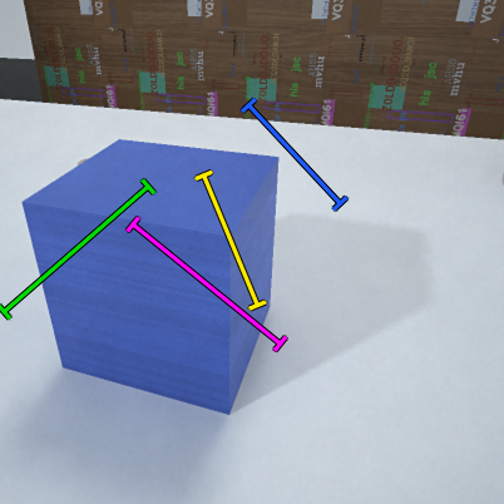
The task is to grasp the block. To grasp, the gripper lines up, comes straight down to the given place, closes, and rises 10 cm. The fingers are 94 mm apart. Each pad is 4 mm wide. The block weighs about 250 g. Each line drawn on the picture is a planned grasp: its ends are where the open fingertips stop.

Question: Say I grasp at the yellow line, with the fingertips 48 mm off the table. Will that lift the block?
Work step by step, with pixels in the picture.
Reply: Open fingertips: (203, 175) and (257, 305)
Way in: clear.
The fingers overlap it by 22 mm from their tips.
They meet a corner or a slope.
That's too steep for friction to hold.
Answer: No
